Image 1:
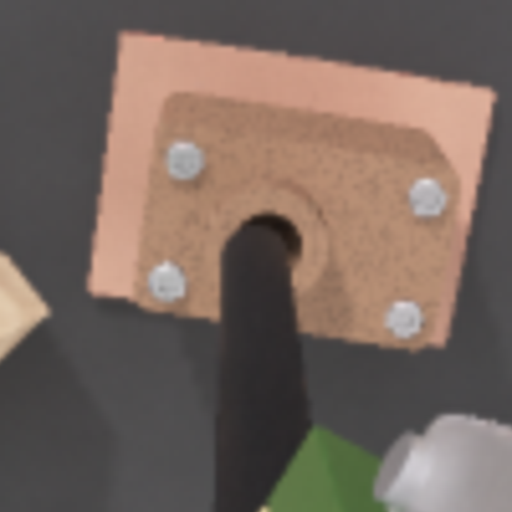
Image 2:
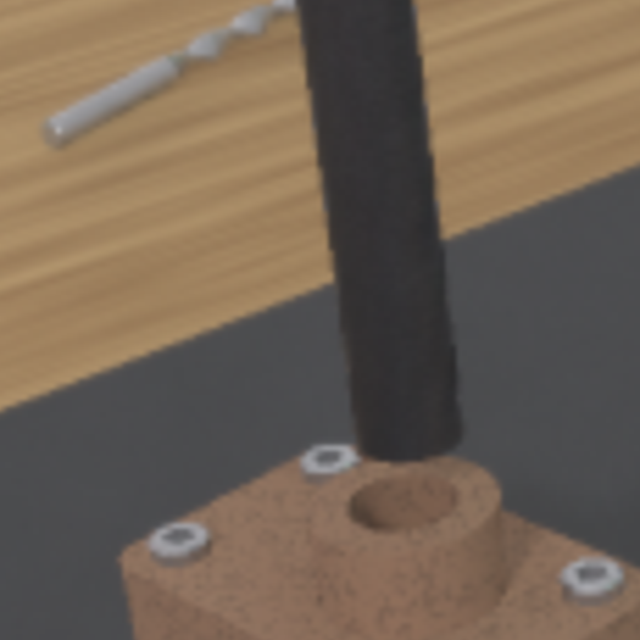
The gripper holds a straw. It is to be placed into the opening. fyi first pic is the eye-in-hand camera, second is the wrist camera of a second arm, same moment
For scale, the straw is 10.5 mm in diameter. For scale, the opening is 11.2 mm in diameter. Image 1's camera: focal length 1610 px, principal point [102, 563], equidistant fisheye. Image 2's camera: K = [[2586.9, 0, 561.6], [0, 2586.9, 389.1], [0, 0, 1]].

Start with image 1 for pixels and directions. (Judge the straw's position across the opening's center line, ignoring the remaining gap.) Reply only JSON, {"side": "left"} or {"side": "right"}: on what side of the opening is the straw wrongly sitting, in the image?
{"side": "left"}
